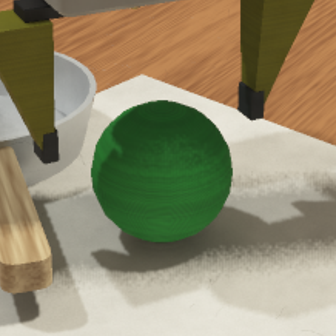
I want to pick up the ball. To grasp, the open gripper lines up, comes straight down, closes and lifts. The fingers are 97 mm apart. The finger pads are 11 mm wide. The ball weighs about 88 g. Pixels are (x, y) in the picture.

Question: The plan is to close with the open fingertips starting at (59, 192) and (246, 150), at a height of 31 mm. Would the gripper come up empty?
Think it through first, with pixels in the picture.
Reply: Way in: clear.
The fingers overlap it by 35 mm from their tips.
Width at the pads: 65 mm
Once gripped, the pads press on it head-on.
Weight: about 88 g
Center of mass: (161, 171), 5 mm horizontally from the middle of where it's gripped
The pads can hold that.
Answer: No.
